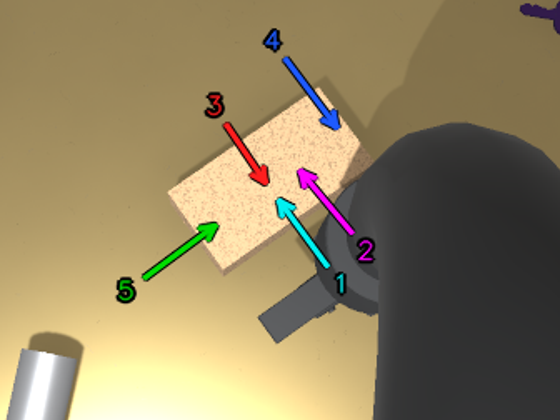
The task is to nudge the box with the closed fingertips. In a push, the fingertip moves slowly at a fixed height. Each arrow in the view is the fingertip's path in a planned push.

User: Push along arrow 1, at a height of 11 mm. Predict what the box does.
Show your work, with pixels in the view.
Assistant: The push goes from (327, 265) to (279, 201).
In the view, it goes mostly up.
The center of mass is at (270, 183).
The push's line passes through the center of mass.
Pushing up, through the center of mass, slides it with almost no turn.
Answer: It slides along with almost no turn.
